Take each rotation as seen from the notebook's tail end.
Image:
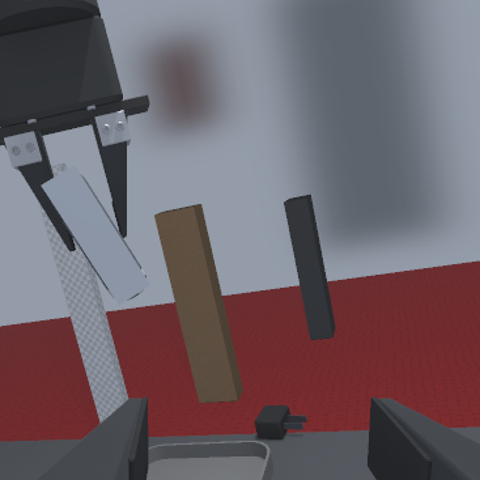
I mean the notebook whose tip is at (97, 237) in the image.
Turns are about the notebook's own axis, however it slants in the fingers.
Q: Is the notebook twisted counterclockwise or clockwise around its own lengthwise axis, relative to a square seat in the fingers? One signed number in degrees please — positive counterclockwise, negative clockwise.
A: -17
